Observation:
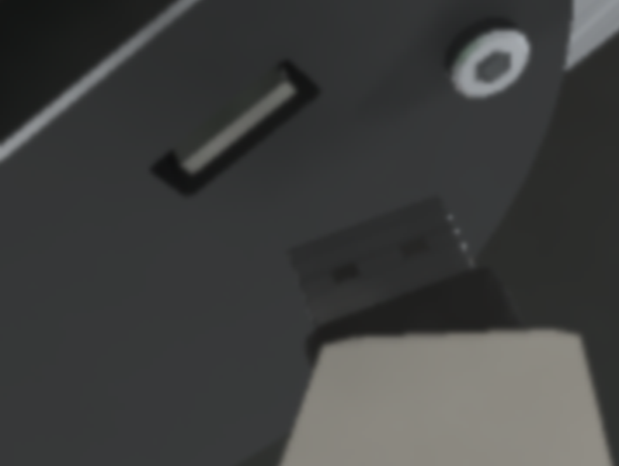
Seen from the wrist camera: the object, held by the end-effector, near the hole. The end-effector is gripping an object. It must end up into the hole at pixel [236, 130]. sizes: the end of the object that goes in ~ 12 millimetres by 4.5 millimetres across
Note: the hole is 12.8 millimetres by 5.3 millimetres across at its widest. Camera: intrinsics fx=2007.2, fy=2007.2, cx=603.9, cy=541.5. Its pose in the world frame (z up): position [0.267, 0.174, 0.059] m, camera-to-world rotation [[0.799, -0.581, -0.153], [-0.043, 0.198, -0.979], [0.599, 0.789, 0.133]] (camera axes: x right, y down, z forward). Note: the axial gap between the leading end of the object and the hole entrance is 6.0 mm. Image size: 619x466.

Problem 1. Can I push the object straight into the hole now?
No. Swing the object's back end 4 degrees right and 21 degrees farther from the camera, pivoting on its leading end. Twist it 21 degrees counterclockwise, as seen from its back end. Move the object 4.3 mm left and 11.3 mm closer to the camera. Then push it straight in.
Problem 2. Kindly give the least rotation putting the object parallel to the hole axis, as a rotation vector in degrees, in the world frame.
[21, 0, 1]
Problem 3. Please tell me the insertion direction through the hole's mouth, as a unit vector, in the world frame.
[0.01, -0.55, -0.83]
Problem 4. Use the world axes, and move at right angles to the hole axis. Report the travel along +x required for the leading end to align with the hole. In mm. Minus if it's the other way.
-1.7
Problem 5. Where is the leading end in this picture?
[370, 244]
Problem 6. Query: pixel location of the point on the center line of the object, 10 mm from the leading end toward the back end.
[402, 317]
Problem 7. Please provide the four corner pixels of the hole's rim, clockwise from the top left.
[145, 169], [286, 56], [324, 91], [188, 200]
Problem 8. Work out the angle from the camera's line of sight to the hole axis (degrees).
50
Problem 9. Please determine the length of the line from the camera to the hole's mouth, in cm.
14.7 cm
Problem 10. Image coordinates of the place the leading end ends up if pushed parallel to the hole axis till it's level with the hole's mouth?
[337, 187]
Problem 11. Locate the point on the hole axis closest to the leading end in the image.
[270, 190]
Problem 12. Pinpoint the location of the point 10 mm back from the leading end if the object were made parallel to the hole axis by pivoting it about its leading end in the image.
[428, 343]
